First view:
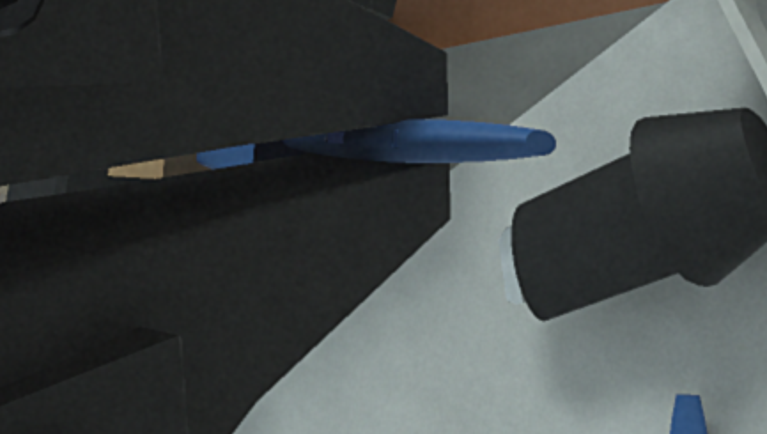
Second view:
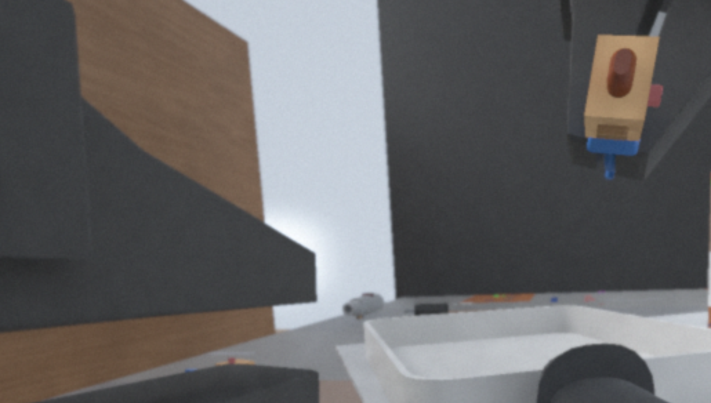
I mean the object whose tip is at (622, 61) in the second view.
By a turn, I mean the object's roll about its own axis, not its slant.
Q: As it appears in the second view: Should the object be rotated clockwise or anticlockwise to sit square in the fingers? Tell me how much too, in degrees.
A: Clockwise, 10 degrees

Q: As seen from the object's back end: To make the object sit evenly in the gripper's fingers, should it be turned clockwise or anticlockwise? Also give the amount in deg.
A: Anticlockwise, 10 degrees
